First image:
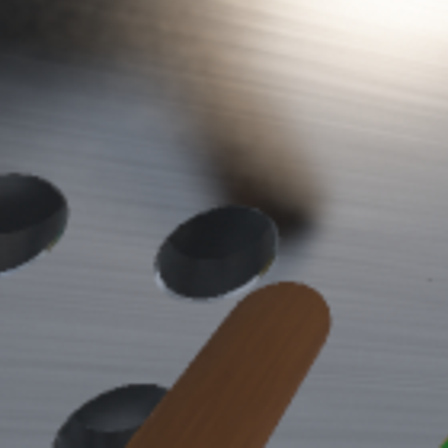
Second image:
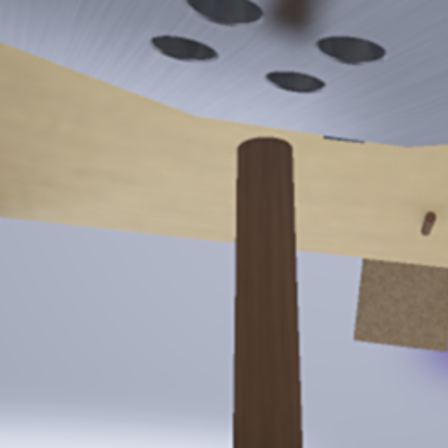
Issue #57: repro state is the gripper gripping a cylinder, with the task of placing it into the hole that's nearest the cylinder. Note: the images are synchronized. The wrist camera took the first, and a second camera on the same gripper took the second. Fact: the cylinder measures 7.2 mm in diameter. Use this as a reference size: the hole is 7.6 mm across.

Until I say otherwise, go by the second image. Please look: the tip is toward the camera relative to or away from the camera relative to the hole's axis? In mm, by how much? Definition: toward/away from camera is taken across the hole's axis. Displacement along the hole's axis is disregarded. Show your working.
The second image: tip at [265, 149], hole at [295, 82]
The first image: tip at [276, 330], hole at [218, 254]
Let g be the gap along the axis, d the offset away from the second image's camera, and s the offset to the right in the second image
s ≈ -2.5 mm
In the second image it looks 9.2 mm out along the axis: 0.95 g + 0.32 d = 9.2
In the first image it looks 4.2 mm across the axis (right is positive): 1.0 d - 0.02 s = 4.2
Solving: g = 8.3 mm, d = 4.2 mm
Final answer: Away, 4.2 mm
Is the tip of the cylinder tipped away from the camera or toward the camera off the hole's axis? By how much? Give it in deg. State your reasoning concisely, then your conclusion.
If it were straight, the cylinder would be seen about 77° from end-on
It's seen about 63° from end-on
Its back end leans 77 - 63 = 14° toward the camera, so its tip points away from the camera
Final answer: Away, 14°
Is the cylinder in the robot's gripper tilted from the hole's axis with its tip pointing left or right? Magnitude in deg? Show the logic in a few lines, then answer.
Tip at [265, 149]
30 mm back along its center line: [267, 399]
If it were straight, that would be at [223, 398]
The difference has a component of 42.7 px right
At about 9.06 px/mm, that's 42.7 / 9.06 = 4.7 mm
Its back end leans asin(4.7 / 30) = 9° that way, so its tip points left
Final answer: Left, 9°
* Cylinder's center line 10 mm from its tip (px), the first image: [230, 399]
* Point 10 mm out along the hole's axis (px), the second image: [283, 158]
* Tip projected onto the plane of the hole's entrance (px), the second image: [275, 89]
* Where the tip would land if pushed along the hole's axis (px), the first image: [278, 271]
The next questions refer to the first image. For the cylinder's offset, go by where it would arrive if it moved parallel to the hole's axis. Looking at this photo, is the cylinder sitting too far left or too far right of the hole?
It's sitting too far right.
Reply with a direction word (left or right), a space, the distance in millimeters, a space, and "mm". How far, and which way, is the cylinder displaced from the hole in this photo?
right 4.2 mm
